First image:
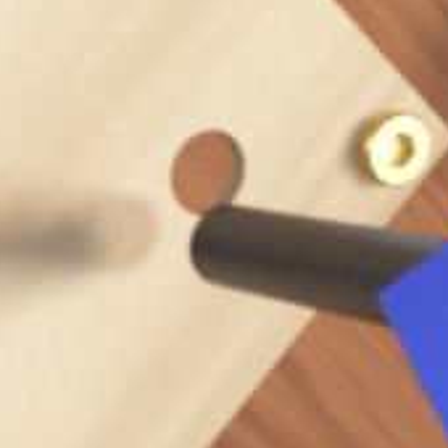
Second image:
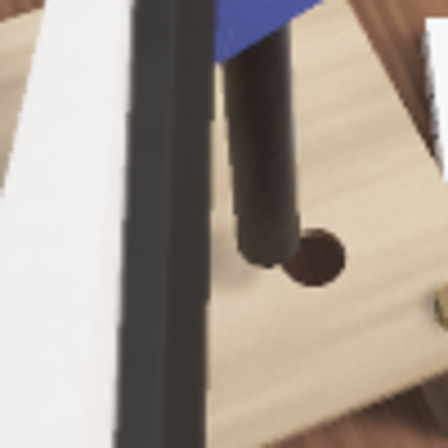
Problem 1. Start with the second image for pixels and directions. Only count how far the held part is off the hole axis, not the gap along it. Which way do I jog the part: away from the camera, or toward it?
away
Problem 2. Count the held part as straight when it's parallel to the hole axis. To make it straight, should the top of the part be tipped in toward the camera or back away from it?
It should be tipped 6 degrees in toward the camera.
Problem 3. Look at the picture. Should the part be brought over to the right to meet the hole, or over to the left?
right
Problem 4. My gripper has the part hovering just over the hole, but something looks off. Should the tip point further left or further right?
Further left.
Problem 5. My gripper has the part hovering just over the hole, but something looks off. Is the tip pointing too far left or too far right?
Too far right.
